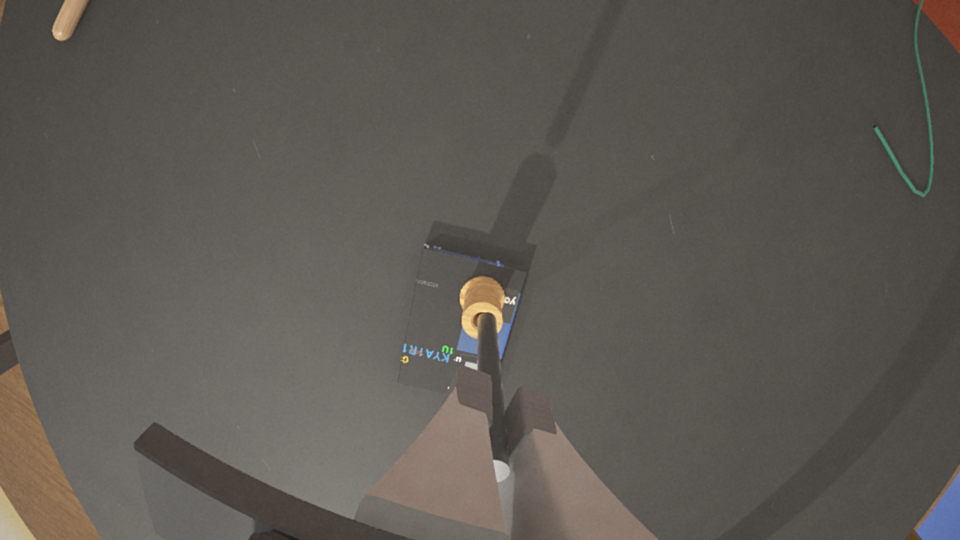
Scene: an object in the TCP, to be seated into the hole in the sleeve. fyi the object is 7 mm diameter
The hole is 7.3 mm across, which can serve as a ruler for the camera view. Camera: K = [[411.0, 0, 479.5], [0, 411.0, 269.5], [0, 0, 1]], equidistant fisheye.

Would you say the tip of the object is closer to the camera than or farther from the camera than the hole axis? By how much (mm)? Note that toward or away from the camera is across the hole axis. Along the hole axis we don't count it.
closer, 3 mm

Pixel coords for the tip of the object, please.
(486, 320)

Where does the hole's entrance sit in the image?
(482, 321)

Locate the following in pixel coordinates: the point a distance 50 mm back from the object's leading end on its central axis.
(490, 399)

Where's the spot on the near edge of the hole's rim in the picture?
(482, 312)

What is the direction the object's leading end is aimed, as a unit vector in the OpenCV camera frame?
[0.00, -0.30, 0.95]

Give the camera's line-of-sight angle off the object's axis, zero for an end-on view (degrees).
25°

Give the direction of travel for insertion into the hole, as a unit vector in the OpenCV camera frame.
[0.01, -0.30, 0.95]

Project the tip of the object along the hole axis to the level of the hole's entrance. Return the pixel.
(486, 313)

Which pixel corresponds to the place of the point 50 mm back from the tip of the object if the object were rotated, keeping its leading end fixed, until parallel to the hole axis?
(488, 398)
